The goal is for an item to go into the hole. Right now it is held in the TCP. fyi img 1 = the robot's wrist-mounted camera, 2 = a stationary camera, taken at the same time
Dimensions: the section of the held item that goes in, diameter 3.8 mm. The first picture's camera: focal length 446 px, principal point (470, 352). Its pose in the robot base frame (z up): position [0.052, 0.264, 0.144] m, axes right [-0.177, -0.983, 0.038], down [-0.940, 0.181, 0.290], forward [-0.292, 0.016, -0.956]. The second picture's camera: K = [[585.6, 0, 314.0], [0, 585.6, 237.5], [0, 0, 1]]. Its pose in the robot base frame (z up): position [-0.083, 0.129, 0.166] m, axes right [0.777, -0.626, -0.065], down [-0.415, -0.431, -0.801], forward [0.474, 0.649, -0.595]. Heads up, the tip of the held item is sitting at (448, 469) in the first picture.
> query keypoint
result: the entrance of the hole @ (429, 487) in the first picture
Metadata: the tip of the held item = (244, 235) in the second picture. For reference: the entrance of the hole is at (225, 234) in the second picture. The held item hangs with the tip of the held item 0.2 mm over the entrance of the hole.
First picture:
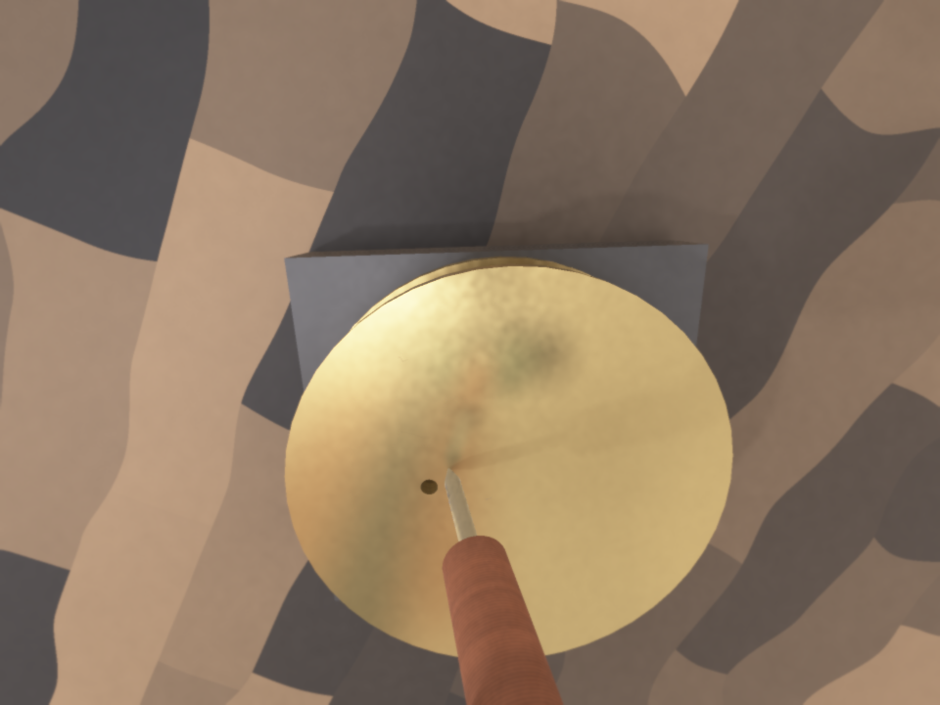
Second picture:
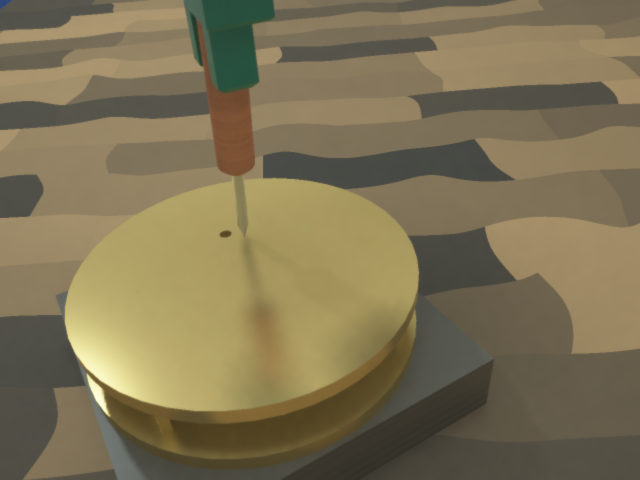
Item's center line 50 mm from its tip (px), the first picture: (502, 662)
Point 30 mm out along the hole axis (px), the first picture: (421, 582)
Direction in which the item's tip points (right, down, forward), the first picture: [-0.19, -0.29, 0.94]
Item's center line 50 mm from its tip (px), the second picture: (230, 110)
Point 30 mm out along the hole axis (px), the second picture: (210, 158)
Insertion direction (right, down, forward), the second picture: [0.06, 0.80, 0.59]
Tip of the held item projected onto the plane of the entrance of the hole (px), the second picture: (244, 236)
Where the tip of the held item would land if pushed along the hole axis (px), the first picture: (448, 468)

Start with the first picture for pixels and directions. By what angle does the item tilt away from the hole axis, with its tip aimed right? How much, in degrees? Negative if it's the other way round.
-9

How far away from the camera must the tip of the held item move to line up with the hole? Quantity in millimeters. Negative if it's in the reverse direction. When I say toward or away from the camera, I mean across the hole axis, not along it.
5.4

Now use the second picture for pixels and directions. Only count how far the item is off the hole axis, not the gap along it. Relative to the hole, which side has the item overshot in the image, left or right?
Right

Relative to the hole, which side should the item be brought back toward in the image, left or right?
Left
